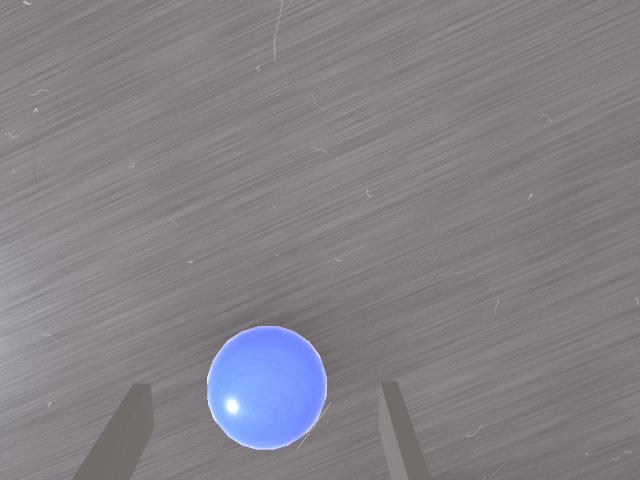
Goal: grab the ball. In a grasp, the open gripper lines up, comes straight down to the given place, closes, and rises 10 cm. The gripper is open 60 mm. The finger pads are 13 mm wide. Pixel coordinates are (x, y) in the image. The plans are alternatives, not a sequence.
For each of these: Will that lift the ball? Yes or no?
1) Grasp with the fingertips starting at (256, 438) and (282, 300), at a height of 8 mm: Yes
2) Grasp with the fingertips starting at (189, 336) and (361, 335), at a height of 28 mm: No
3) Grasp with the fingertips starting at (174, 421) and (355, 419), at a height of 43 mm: No
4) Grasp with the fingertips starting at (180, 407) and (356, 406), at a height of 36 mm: No
